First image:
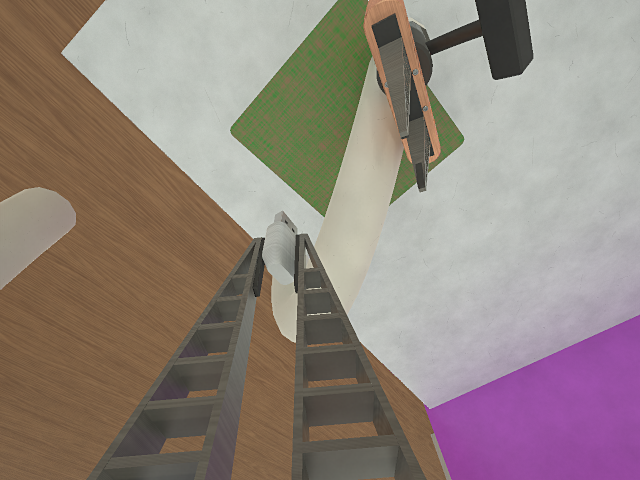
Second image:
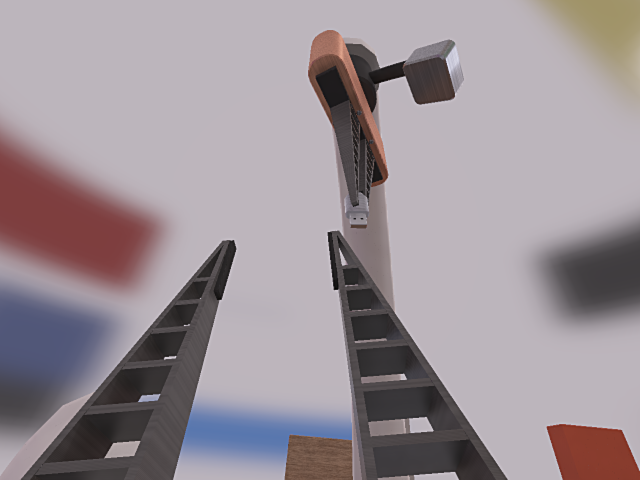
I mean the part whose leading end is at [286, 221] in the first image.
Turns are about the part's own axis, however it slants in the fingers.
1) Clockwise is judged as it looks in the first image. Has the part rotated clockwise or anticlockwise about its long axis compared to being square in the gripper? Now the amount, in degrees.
anticlockwise, 28 degrees
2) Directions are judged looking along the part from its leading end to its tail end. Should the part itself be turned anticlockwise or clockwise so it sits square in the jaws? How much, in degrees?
anticlockwise, 28 degrees
